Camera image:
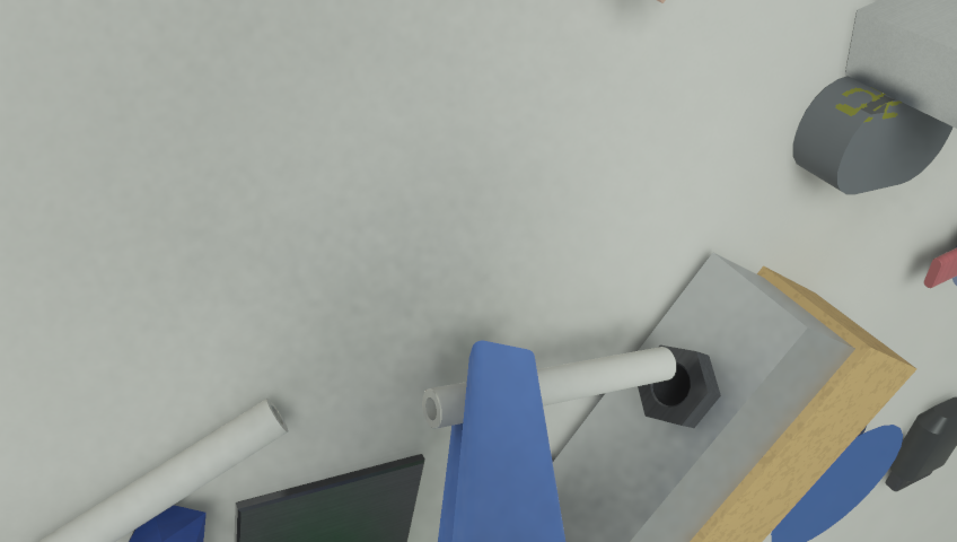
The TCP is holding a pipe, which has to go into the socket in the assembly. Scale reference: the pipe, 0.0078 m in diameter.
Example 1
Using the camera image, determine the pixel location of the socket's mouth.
(670, 384)
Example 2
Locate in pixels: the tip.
(663, 363)
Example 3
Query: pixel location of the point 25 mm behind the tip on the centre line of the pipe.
(580, 379)
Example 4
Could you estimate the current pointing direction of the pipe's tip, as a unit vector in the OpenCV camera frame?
[0.85, -0.08, 0.52]
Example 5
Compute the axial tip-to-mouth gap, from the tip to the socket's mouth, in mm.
7.8
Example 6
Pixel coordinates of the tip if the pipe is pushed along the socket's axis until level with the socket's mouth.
(681, 368)
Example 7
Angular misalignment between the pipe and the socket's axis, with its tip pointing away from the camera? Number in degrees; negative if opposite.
-10
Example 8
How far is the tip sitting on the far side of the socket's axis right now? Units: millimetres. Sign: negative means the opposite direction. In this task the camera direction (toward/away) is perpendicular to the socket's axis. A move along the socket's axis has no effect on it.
-2.0
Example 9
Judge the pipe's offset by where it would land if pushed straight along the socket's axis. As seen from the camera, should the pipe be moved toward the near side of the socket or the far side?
far
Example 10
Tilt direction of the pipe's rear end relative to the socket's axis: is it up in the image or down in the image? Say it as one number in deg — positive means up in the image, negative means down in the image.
-20
